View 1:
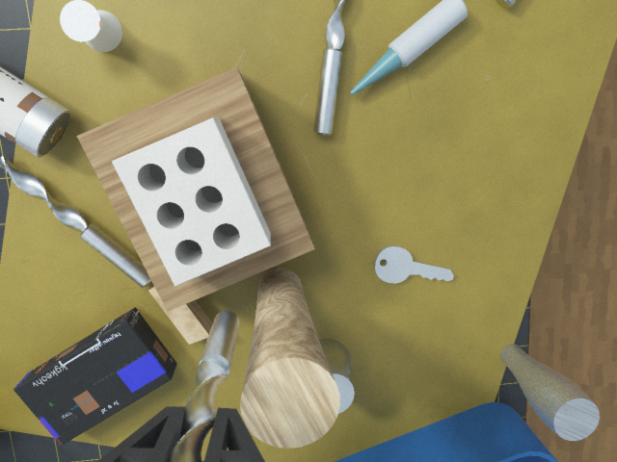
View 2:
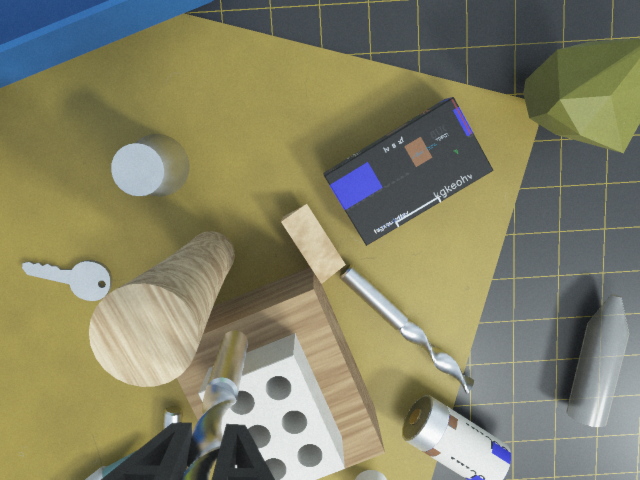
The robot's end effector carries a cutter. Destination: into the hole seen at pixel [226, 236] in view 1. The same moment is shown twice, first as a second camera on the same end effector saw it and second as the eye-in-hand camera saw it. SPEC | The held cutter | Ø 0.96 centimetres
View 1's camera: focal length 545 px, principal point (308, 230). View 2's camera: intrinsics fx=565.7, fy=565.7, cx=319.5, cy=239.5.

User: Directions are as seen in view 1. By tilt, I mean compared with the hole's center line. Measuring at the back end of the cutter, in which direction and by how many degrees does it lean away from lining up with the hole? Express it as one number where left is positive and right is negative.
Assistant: +2°

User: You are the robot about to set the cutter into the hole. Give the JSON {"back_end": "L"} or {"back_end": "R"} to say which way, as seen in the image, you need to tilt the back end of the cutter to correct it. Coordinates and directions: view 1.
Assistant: {"back_end": "R"}

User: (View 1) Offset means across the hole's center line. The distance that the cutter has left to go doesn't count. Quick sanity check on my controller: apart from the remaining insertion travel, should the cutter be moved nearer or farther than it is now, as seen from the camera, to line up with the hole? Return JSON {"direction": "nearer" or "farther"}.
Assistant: {"direction": "nearer"}

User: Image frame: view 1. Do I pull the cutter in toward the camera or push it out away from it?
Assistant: Pull it in toward the camera, 29.5 mm.
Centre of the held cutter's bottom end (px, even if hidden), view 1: (227, 321)
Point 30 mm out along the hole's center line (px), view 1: (220, 256)
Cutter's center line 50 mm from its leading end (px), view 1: (209, 384)
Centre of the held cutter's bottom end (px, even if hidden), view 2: (235, 341)
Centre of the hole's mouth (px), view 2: (241, 402)
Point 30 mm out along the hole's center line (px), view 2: (231, 443)
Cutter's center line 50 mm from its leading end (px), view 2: (217, 409)
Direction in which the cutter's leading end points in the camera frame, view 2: [-0.05, -0.20, 0.98]
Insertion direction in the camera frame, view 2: [-0.01, -0.19, 0.98]
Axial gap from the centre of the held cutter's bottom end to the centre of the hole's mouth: 12.3 mm
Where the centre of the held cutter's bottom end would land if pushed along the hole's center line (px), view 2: (239, 330)
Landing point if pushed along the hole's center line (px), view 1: (229, 309)
